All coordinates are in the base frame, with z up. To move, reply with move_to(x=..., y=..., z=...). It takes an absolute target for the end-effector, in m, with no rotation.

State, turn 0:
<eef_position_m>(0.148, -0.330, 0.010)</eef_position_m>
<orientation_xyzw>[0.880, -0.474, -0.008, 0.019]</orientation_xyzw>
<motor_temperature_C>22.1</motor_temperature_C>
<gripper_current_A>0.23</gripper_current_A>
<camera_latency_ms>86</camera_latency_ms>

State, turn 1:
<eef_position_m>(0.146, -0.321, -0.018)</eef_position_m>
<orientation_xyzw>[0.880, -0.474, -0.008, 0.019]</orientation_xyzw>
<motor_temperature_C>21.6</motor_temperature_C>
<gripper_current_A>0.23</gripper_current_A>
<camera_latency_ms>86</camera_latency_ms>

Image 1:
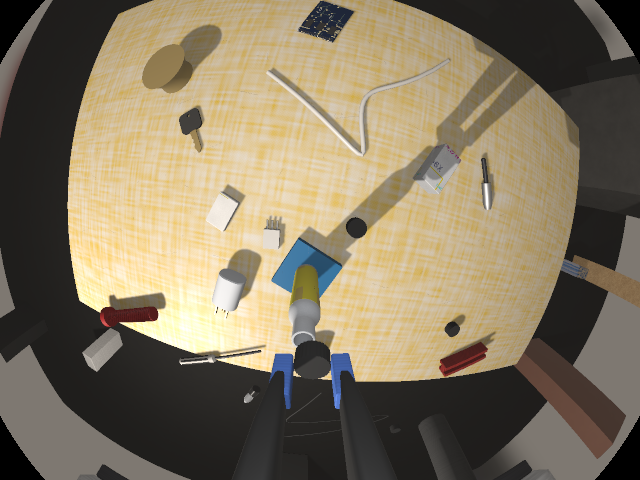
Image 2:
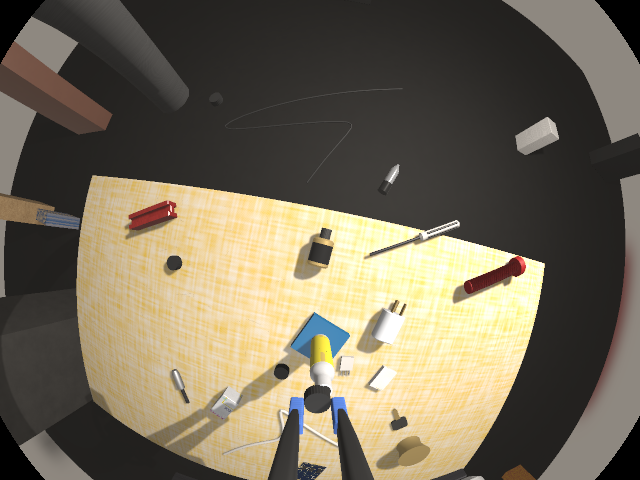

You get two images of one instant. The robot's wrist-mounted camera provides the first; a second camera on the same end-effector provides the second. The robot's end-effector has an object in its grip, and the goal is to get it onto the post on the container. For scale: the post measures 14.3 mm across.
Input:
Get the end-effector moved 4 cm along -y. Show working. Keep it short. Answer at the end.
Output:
Now at (0.146, -0.321, -0.018)
Move by (0.000, -0.040, 0.000)
x: 0.146 + 0.000 = 0.146
y: -0.321 - 0.040 = -0.361
z: -0.018 + 0.000 = -0.018
Answer: move_to(x=0.146, y=-0.361, z=-0.018)
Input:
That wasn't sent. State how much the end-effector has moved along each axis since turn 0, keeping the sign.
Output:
(-0.002, 0.009, -0.028)
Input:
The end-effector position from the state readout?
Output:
(0.146, -0.321, -0.018)
